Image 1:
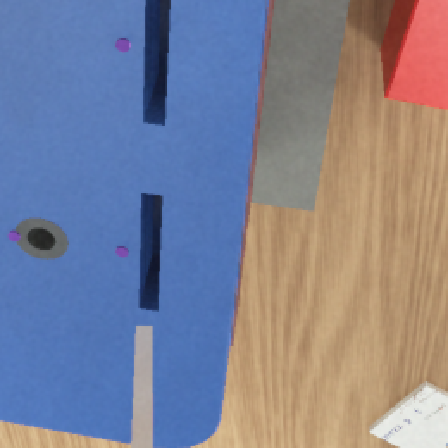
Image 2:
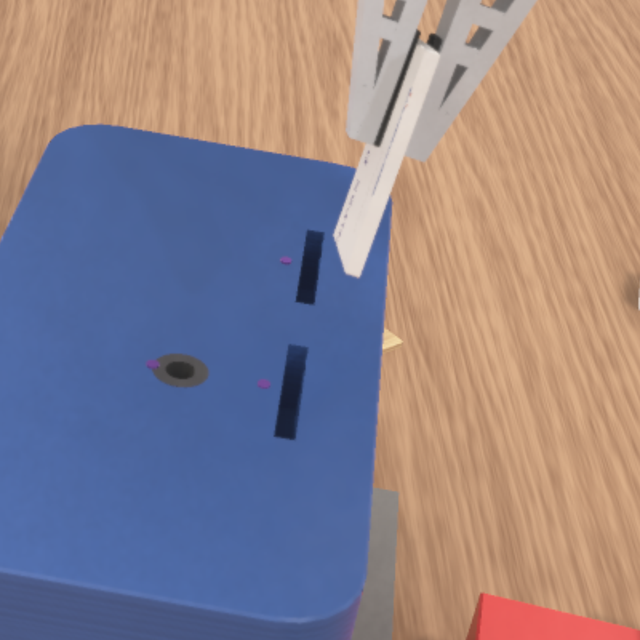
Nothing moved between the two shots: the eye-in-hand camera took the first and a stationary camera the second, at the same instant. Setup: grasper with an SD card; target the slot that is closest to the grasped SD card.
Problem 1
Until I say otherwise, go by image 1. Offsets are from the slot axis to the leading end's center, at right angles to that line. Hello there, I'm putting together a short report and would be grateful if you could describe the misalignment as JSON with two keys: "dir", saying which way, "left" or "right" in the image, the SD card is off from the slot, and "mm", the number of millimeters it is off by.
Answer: {"dir": "right", "mm": 4.1}
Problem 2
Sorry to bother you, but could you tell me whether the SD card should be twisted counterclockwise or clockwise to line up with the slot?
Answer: Clockwise
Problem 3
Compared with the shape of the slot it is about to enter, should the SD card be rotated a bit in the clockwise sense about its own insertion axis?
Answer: Yes
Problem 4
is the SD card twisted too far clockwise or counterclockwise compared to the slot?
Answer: counterclockwise
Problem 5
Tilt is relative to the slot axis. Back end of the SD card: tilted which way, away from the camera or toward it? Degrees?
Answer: Toward the camera, 20°
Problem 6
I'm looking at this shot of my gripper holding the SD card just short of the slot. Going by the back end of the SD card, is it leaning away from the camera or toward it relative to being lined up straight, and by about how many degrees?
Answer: Toward the camera, 20°
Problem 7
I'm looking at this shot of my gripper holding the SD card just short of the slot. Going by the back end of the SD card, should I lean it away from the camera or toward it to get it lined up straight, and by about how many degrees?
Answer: Away from the camera, 20°
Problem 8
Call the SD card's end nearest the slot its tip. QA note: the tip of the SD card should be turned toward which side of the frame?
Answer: Right
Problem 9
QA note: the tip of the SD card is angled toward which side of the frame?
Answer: Left
